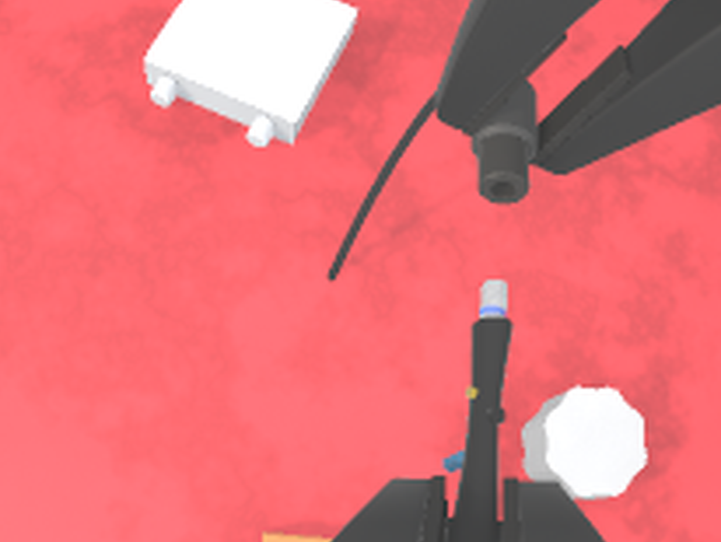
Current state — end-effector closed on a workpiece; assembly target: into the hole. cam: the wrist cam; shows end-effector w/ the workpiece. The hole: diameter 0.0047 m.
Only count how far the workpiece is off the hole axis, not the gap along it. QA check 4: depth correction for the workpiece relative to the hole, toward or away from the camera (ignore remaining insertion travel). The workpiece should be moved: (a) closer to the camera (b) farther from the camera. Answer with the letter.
a

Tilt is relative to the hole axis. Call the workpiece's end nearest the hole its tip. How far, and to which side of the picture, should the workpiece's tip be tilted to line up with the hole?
3° to the left

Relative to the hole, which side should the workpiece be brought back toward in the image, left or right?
Right

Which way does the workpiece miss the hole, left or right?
left

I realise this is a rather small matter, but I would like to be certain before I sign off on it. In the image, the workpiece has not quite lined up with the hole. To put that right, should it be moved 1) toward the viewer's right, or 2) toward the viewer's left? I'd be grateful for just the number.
1
